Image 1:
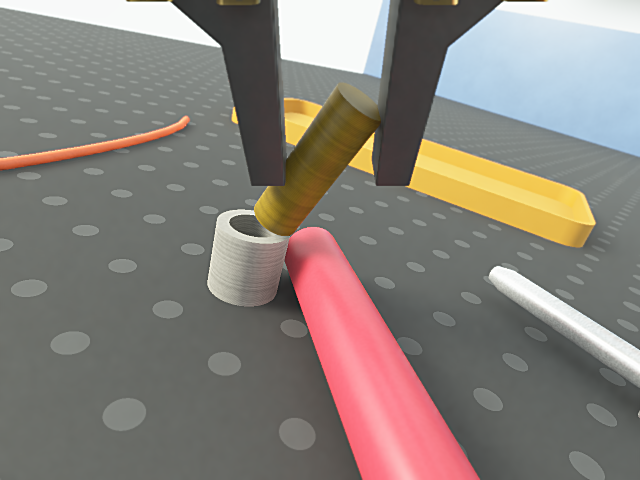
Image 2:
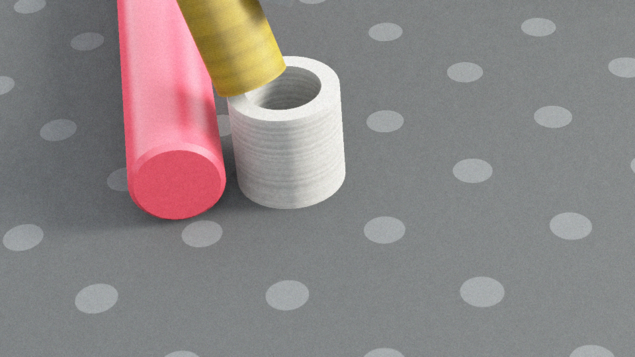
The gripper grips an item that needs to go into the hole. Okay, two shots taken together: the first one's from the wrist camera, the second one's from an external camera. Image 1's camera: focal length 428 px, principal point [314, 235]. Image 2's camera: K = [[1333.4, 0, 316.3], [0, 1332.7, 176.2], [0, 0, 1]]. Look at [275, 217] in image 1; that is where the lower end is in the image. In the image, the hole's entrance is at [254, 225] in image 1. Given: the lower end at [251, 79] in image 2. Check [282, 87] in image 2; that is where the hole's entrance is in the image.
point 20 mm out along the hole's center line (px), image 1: [269, 151]
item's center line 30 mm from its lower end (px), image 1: [341, 128]
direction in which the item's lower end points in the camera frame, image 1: [-0.54, 0.64, 0.55]
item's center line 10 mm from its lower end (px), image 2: [228, 25]
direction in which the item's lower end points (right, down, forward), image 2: [0.37, 0.86, 0.35]
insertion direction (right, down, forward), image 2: [0.06, 0.78, 0.62]
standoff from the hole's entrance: 3 mm
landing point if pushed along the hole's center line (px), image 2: [253, 92]
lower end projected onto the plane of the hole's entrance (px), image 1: [273, 226]

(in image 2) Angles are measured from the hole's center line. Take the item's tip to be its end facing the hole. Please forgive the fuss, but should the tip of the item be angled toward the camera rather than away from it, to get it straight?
No

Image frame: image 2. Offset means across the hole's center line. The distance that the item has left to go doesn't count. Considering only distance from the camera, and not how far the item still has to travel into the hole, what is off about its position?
It is too close to the camera

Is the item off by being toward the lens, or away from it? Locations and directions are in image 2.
Toward the lens, 1 mm.

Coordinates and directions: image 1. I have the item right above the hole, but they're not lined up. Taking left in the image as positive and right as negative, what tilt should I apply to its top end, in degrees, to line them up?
19.3°

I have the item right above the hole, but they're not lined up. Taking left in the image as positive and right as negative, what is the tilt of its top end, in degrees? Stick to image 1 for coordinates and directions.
-19.3°

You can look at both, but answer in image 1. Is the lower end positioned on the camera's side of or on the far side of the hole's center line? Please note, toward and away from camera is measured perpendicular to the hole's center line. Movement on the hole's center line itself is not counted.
far side
